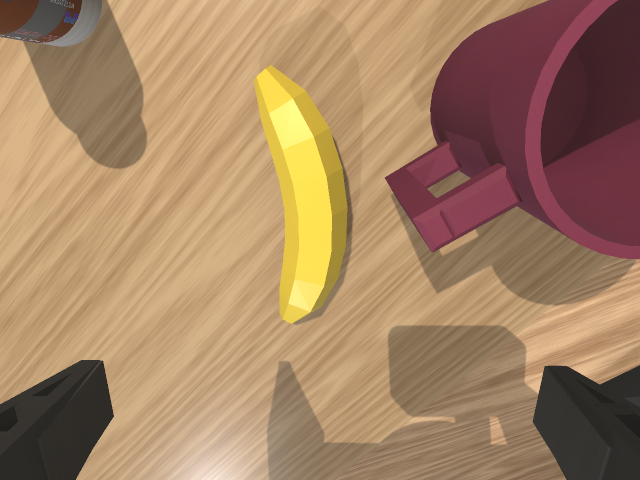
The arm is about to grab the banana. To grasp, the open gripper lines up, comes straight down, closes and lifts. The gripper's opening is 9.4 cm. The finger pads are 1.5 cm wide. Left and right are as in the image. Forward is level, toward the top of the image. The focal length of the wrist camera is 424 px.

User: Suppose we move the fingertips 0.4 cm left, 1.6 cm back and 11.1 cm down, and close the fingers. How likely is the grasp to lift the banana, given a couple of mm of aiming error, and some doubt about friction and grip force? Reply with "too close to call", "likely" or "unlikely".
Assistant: likely

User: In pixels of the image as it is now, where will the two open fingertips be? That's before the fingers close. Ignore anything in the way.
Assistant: (217, 263) and (413, 265)
